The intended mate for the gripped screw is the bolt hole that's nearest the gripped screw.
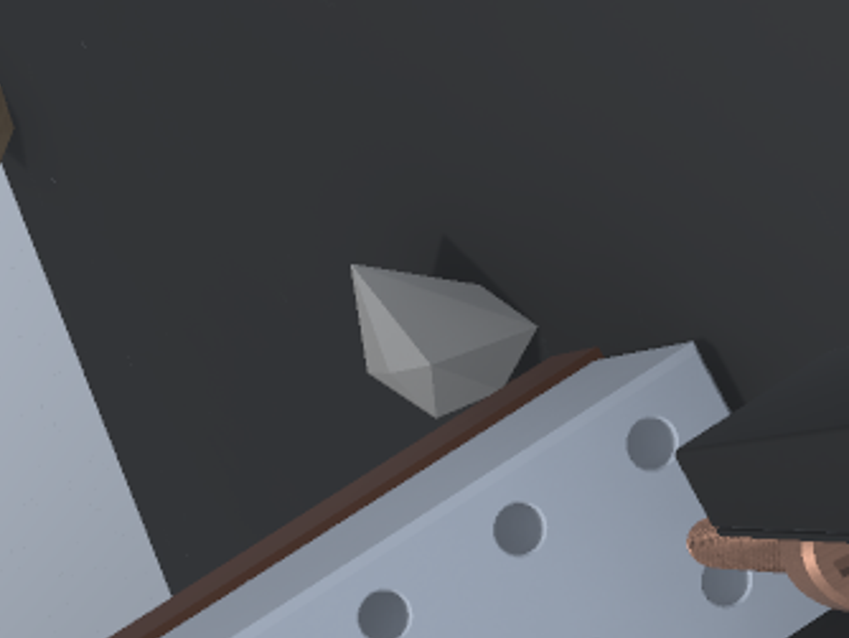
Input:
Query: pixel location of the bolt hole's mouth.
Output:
[520, 529]
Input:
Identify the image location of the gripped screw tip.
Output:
[714, 542]
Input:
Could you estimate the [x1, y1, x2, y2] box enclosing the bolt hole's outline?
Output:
[495, 503, 544, 555]
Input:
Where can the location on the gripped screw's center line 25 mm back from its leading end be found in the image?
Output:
[822, 543]
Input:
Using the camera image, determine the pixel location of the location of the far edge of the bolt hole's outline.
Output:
[544, 530]
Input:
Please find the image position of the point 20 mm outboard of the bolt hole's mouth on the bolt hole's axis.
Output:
[608, 534]
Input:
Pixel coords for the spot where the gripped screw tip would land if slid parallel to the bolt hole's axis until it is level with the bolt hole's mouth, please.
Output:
[538, 531]
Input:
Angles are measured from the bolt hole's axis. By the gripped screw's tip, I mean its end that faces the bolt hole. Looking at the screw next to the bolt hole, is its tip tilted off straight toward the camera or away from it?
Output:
Its tip is tilted off away from the camera.
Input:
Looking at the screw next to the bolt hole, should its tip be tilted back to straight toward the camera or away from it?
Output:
Its tip should be tilted back toward the camera.
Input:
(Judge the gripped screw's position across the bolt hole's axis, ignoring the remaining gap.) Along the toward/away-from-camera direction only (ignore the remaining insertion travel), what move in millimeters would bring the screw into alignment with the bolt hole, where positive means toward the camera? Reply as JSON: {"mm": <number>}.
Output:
{"mm": 2.8}
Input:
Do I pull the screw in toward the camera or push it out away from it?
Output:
Pull it in toward the camera, 2.8 mm.
